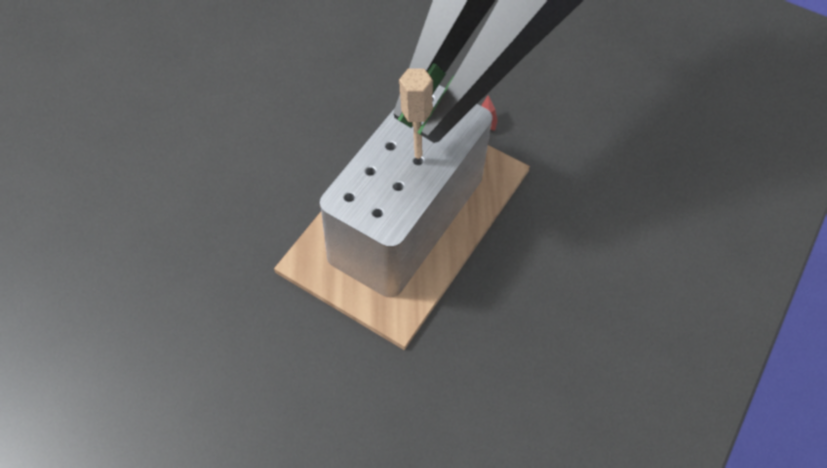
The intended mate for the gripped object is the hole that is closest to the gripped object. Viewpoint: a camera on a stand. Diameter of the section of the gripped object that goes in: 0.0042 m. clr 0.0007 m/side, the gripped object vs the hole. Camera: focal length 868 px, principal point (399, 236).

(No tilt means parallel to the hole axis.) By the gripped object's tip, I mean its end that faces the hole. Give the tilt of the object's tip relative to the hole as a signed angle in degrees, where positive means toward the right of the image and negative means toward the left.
+3°
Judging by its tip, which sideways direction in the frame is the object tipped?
Right
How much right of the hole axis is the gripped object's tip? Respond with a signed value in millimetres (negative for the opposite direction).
0
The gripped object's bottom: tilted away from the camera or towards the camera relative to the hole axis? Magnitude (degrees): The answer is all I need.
1° away
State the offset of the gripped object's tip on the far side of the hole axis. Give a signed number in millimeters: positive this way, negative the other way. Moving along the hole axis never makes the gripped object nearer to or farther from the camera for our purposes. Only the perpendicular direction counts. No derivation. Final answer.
-1
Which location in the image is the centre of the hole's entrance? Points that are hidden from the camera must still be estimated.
(418, 160)
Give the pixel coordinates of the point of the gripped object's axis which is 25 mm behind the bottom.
(417, 125)
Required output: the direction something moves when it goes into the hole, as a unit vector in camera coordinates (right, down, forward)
[-0.01, 0.51, 0.86]
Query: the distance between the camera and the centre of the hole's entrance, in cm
45.4 cm
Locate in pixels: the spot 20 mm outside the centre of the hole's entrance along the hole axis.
(419, 137)
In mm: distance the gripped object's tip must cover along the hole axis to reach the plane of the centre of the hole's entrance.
6 mm
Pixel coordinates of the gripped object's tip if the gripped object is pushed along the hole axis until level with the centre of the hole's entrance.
(418, 161)
